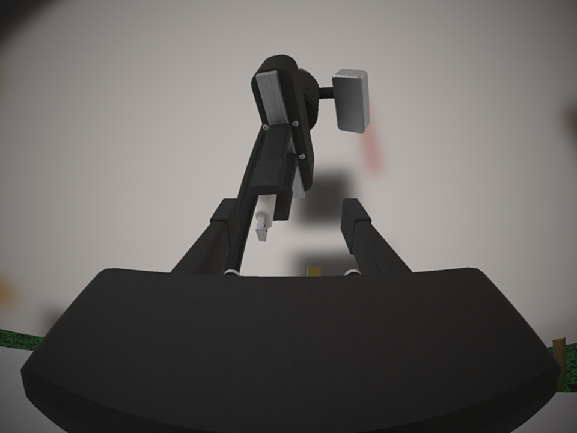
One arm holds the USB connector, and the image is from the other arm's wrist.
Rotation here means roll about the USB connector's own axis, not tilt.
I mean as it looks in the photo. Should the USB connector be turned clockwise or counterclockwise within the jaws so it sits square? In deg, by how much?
counterclockwise, 5°
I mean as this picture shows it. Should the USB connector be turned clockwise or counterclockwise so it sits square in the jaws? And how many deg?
counterclockwise, 5°
